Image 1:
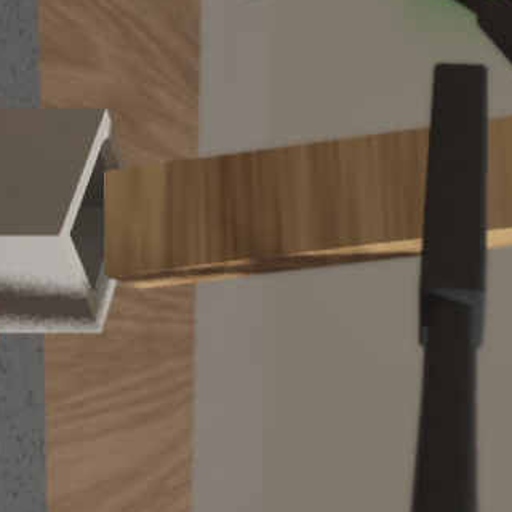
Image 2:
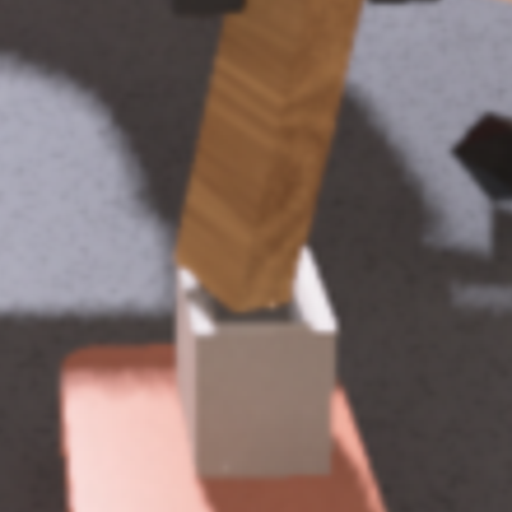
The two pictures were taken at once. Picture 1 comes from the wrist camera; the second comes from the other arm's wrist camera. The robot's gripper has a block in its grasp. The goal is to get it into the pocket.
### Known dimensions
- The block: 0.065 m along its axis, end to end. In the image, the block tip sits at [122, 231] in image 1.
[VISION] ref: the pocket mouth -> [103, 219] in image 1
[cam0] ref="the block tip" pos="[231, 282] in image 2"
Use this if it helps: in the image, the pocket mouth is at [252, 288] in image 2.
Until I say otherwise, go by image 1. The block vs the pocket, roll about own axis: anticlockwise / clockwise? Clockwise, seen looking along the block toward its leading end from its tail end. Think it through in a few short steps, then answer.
Across its leading end, its midline runs from [121, 180] to [122, 282]
Matched to the pocket, that would run from [134, 193] to [109, 271]
So it's rolled about 30° anticlockwise
Answer: Anticlockwise

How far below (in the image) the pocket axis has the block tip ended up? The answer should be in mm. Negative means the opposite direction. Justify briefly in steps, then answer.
Leading end at [122, 231], pocket at [103, 219]
Gap along the axis ≈ 1.7 mm
Pushed straight in, it lands at [110, 231]
Its miss has a component of 11.4 px toward the bottom of the picture
Scale that way ≈ 6.75 px/mm
Offset = 11.4 / 6.75 = 1.7 mm
Answer: +1.7

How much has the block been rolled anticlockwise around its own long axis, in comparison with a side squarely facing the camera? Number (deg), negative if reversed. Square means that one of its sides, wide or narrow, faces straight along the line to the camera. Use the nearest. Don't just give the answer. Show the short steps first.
Across its leading end, its midline runs from [121, 180] to [122, 282]
Square to the camera, that would run from [115, 179] to [129, 283]
So it's rolled about 16° clockwise
Answer: -16

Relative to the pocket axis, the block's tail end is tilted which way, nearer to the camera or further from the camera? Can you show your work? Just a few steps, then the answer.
If it were straight, the block would be seen about 72° from end-on
It's seen about 64° from end-on
Its tail end leans 72 - 64 = 8° nearer to the camera, so its leading end points further from the camera
Answer: Nearer

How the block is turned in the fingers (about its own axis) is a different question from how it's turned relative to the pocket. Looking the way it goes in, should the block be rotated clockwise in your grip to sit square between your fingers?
Yes

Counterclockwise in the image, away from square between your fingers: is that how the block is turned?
Yes

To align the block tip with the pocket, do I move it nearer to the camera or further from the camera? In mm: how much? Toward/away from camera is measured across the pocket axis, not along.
Nearer, 3.2 mm

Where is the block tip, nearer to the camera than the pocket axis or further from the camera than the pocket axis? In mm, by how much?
Further, 3.2 mm
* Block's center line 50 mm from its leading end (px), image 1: [450, 189]
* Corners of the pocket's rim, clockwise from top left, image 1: [106, 143], [128, 207], [100, 297], [74, 234]
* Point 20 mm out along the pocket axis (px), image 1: [239, 219]
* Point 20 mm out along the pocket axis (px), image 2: [255, 173]
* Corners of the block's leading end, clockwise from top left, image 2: [173, 262], [228, 253], [291, 303], [234, 313]
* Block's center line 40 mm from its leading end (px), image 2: [284, 46]
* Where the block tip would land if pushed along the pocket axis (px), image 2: [231, 291]

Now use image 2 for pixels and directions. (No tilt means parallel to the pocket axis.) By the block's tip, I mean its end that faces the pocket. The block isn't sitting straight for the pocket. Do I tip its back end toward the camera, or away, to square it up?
Toward

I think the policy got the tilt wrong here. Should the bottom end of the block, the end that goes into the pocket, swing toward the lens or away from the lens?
away
